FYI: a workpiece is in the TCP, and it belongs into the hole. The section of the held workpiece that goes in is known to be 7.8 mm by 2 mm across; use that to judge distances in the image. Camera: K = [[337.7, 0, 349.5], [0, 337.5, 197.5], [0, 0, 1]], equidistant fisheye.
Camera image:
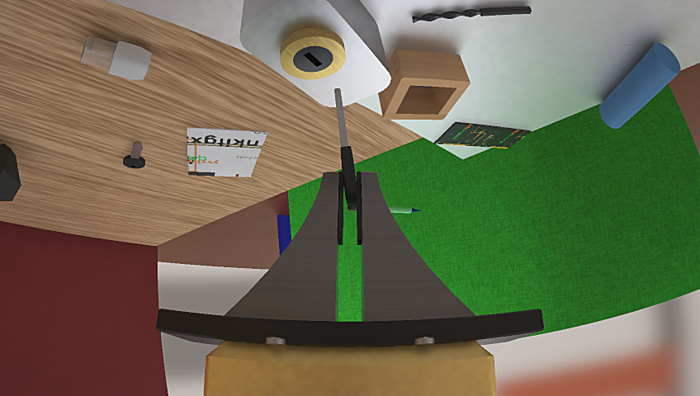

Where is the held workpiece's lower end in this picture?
[337, 90]

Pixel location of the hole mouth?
[313, 59]

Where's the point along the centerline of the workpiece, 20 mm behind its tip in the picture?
[343, 138]

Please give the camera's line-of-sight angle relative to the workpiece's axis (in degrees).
54

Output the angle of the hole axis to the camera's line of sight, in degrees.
48

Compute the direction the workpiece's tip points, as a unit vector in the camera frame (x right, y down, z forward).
[-0.12, -0.94, 0.30]

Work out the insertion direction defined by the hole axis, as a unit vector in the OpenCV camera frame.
[-0.12, -0.94, 0.30]

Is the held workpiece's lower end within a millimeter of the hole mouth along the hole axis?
No

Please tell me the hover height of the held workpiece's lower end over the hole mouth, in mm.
7.2

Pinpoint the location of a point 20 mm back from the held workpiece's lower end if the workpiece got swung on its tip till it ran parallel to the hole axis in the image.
[343, 138]

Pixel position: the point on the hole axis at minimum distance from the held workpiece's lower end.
[314, 75]

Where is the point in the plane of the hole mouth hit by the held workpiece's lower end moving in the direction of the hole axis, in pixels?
[335, 75]

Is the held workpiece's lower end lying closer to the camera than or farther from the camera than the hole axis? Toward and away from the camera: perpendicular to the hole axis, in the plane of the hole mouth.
Farther

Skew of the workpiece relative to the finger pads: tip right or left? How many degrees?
7° left

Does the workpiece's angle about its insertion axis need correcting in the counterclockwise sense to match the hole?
Yes.

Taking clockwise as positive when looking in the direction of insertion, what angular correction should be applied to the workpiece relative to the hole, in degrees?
-31°

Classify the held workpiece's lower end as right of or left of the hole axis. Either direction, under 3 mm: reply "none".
Right

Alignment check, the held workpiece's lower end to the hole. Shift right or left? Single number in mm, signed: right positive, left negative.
-7.1

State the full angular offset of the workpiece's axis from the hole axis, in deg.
0
